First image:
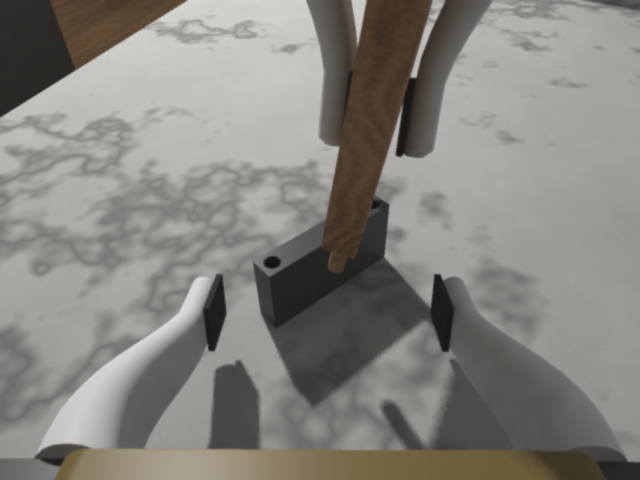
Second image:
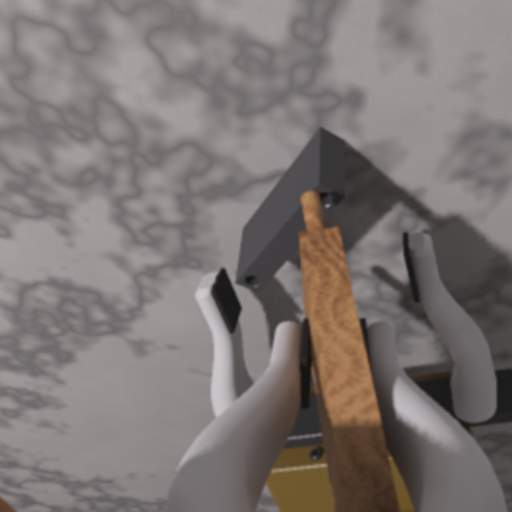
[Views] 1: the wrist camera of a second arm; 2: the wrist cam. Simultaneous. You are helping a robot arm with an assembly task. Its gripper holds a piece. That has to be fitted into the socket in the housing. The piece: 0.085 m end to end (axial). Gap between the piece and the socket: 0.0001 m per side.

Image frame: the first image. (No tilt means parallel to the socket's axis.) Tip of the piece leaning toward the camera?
No

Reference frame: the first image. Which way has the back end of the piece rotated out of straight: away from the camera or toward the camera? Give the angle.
Toward the camera, 10°

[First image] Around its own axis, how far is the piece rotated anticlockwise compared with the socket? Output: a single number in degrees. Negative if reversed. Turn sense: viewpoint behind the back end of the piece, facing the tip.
34

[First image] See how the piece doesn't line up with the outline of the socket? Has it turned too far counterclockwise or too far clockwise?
counterclockwise

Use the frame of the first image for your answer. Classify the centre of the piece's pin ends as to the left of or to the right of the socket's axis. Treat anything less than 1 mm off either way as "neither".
right

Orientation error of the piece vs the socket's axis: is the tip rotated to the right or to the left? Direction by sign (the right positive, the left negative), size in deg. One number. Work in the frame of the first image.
-7

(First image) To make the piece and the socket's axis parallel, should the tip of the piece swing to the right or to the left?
right

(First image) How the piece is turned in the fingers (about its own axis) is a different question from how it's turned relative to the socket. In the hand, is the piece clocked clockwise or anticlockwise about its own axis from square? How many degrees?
1° clockwise

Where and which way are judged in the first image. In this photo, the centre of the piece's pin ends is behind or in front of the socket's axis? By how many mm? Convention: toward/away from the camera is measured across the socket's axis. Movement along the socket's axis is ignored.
3 mm behind

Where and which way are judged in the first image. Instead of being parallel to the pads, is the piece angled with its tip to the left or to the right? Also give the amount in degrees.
10° left
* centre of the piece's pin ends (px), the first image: [353, 215]
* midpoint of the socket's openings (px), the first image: [325, 231]
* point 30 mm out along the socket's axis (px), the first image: [324, 151]
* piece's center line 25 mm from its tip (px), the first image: [367, 159]
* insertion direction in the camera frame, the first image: [0.02, 0.73, 0.68]
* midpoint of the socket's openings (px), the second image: [285, 243]
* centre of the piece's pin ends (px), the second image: [311, 242]
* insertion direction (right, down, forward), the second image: [0.01, -0.77, 0.64]
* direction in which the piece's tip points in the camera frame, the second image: [-0.16, -0.84, 0.52]
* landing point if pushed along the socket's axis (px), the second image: [312, 232]
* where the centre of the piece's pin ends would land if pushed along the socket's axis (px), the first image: [352, 225]

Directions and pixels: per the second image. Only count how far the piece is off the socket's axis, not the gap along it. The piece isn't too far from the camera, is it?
No, it isn't.

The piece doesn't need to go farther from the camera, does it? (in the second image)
Yes, it does.
